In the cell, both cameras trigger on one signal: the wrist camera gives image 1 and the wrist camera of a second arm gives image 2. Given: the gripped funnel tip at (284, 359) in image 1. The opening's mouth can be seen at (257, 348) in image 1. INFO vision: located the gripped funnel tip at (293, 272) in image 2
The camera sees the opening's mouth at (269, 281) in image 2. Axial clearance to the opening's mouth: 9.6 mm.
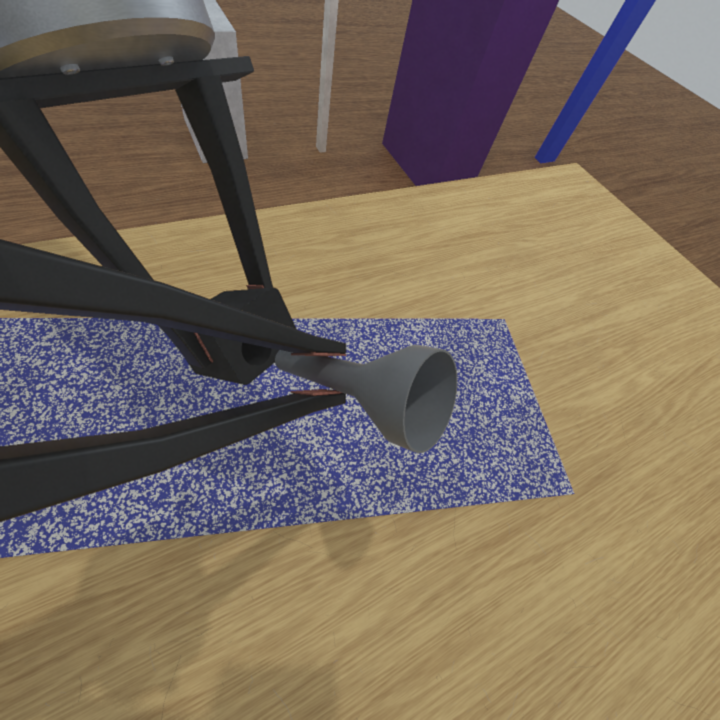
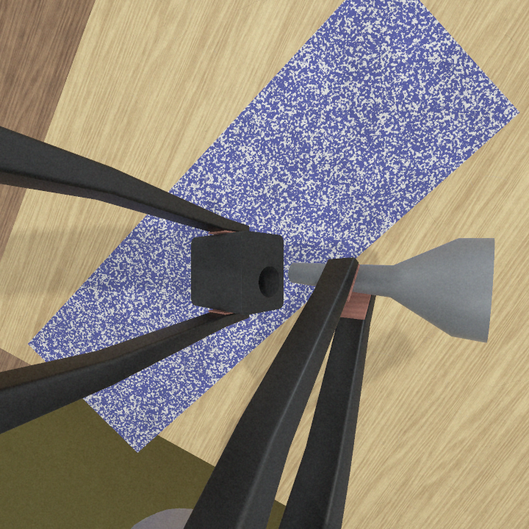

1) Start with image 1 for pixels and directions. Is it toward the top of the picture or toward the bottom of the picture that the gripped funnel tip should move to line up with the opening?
up
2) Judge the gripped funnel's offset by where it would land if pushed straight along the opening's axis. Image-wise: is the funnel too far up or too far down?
Too far down
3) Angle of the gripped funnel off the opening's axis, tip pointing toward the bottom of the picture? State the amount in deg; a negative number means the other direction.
-6
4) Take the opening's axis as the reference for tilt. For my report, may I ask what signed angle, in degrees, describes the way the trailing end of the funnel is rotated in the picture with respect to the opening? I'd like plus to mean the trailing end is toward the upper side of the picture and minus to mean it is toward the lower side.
-6°
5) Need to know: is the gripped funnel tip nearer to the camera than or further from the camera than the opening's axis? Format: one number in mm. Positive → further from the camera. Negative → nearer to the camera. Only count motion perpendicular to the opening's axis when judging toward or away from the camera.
+9.5
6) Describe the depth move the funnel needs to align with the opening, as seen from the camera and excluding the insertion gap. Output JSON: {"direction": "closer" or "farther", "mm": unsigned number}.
{"direction": "closer", "mm": 9.5}
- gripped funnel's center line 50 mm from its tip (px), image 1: (363, 381)
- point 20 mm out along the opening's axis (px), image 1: (283, 351)
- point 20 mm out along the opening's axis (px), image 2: (299, 283)
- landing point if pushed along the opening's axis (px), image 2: (280, 272)
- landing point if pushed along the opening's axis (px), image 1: (272, 357)
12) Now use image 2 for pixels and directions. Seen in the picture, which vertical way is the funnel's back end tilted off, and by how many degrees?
Down, 3°
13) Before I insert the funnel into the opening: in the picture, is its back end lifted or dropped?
Dropped
